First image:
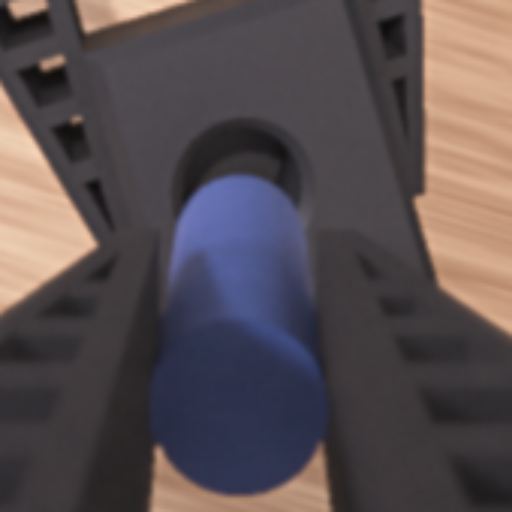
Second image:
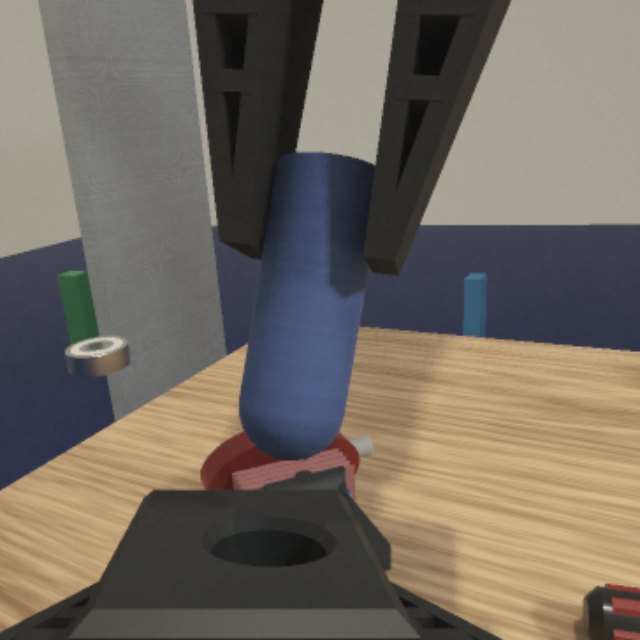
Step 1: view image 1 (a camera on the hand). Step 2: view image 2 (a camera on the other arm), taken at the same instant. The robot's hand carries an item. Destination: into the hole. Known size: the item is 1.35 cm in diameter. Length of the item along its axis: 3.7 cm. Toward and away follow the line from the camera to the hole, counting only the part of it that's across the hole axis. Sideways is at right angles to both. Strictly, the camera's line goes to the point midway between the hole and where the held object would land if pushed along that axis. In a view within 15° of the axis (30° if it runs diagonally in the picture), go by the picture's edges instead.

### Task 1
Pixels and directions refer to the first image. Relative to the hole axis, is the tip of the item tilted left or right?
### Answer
Right
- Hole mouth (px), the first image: [243, 191]
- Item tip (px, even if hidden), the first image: [241, 220]
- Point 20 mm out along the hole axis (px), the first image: [272, 247]
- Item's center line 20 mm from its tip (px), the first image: [239, 303]
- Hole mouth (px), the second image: [268, 539]
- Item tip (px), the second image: [282, 458]
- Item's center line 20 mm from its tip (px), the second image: [308, 303]
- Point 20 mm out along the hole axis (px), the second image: [268, 385]
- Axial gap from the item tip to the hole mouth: 10.7 mm
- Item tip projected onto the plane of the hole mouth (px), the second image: [282, 540]
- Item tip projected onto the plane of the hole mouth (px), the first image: [228, 192]
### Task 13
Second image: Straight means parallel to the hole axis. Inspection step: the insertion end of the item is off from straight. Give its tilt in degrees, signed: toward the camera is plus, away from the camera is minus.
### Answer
1.8°
